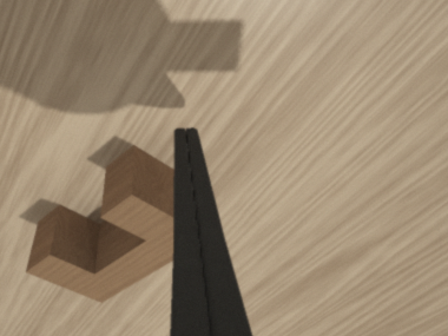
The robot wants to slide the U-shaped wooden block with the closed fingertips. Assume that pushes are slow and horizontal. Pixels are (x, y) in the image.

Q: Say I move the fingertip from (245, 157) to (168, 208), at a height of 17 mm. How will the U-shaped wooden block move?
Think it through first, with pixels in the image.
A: In the image, it goes mostly left.
The center of mass is at (122, 232). Projected to the push's height, it's at (122, 241).
The push's line passes through the center of mass.
Pushing left, through the center of mass, slides it with almost no turn.
Answer: It slides along with almost no turn.
